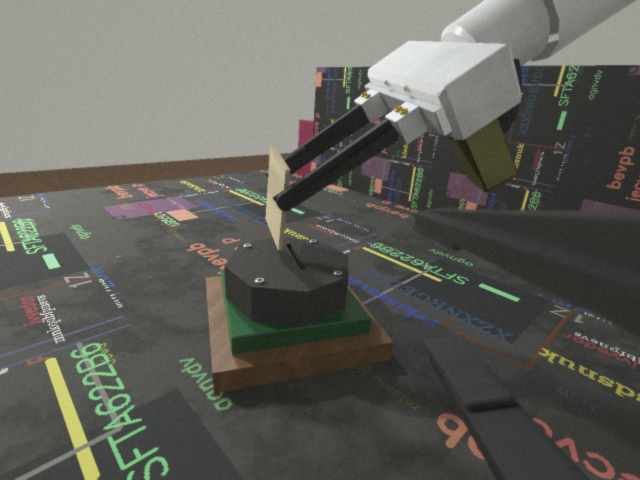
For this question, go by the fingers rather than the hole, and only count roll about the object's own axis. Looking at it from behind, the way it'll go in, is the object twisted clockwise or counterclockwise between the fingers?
counterclockwise
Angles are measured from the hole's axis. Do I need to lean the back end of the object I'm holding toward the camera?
No.
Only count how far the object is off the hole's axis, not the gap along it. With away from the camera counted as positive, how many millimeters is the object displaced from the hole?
14.0 mm
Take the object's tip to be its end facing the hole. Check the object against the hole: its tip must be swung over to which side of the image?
Right
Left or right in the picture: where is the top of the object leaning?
Right
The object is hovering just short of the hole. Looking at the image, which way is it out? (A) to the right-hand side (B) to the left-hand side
B
